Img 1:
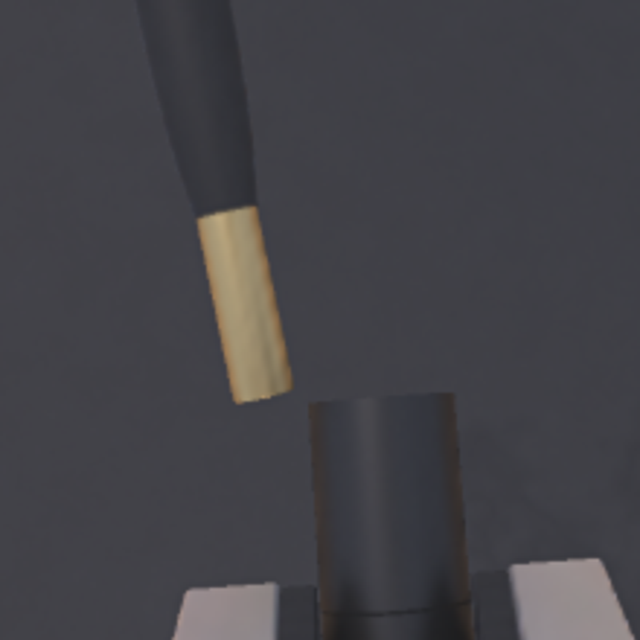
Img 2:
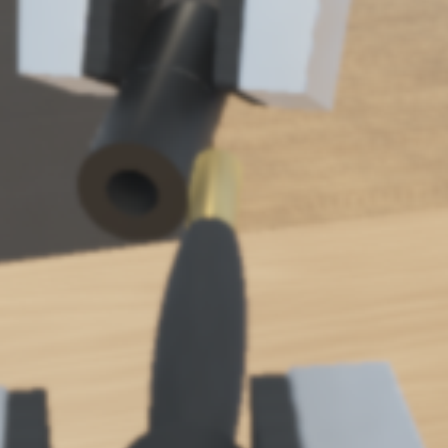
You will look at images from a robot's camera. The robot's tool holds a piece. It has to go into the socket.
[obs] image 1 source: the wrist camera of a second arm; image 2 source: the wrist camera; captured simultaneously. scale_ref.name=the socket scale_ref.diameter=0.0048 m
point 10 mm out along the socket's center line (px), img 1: (371, 255)
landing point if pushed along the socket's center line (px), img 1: (265, 405)
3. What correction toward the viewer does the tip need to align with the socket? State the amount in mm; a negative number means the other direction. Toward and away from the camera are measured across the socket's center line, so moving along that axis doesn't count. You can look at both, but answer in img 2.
-6.1
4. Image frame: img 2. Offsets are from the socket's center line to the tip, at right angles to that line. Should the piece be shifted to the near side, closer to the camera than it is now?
No
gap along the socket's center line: 0.7 mm
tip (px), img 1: (264, 395)
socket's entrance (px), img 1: (381, 397)
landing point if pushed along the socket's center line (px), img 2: (219, 165)
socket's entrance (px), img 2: (132, 192)
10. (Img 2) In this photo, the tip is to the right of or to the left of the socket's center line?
right
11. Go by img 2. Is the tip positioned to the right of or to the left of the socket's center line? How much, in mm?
right, 6.2 mm
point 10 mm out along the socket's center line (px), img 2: (104, 258)
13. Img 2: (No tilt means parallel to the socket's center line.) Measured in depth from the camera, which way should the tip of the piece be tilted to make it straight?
Toward the camera
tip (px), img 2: (217, 169)
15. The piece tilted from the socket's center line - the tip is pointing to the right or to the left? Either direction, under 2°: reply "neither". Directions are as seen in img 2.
left
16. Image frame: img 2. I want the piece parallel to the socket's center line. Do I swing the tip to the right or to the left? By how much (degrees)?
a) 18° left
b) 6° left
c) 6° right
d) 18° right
c
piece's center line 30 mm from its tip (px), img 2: (198, 362)
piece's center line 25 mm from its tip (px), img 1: (191, 42)
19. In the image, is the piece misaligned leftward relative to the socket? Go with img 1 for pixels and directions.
Yes
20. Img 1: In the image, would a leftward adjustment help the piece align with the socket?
No
